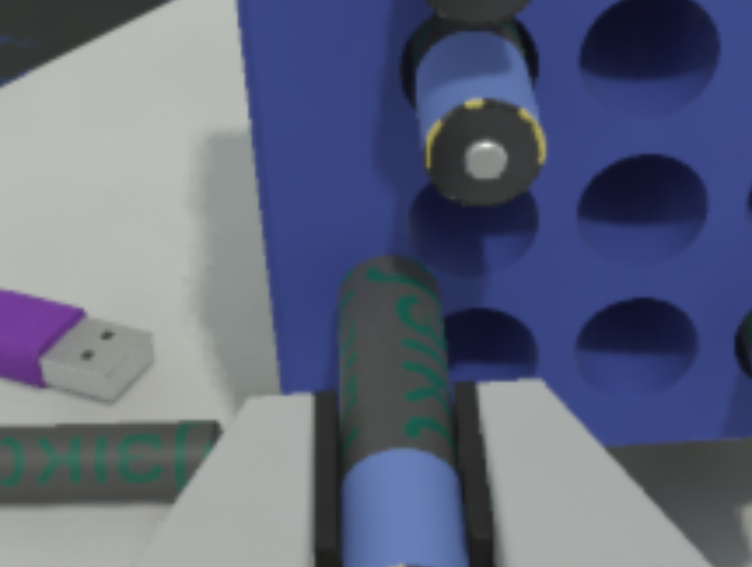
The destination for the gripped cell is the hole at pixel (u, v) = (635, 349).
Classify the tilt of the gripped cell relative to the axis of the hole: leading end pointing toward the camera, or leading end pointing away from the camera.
toward
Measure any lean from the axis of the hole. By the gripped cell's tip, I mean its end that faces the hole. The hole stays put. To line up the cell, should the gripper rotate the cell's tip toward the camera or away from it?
Rotate the tip 2° away from the camera.
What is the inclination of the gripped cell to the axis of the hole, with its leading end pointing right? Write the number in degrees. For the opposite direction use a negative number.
0
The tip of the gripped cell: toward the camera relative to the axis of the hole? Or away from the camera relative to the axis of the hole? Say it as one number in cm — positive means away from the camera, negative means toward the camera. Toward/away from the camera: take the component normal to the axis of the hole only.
-1.38
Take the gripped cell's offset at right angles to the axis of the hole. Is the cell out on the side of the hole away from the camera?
No
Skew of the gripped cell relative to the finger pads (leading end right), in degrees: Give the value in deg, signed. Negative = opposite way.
0
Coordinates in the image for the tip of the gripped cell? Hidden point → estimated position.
[388, 295]
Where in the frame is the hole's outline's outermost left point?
[574, 359]
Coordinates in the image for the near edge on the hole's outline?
[629, 298]
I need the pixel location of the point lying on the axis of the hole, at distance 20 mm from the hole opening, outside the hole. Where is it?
[670, 470]
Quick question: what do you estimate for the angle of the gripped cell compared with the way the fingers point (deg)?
2
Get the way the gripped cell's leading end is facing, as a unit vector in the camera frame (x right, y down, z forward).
[-0.01, -0.59, 0.81]
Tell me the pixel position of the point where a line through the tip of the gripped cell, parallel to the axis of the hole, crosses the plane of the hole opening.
[388, 283]
